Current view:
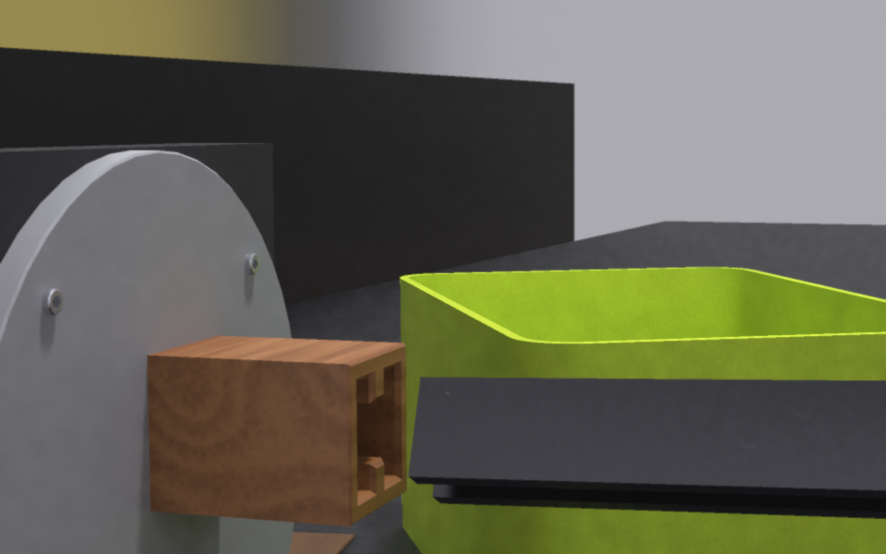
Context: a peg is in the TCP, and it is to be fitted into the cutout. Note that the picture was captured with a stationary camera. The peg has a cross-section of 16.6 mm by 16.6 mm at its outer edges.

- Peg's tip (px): (430,441)
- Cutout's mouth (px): (380,431)
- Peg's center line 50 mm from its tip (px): (735,447)
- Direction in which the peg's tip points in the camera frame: [-0.94, 0.01, 0.33]
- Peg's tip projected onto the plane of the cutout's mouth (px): (378,438)
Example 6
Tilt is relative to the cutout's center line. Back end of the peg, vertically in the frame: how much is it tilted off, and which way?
2°, up
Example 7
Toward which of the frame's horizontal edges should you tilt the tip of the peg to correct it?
Toward the top edge
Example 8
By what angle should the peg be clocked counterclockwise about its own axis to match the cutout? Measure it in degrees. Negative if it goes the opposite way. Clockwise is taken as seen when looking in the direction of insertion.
+27
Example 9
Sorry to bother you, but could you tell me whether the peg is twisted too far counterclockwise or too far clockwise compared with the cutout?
Clockwise
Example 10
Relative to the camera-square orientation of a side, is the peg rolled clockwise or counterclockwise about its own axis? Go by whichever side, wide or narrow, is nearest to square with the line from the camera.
Clockwise
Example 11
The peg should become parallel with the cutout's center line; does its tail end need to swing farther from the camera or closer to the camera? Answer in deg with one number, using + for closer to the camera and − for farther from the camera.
-1
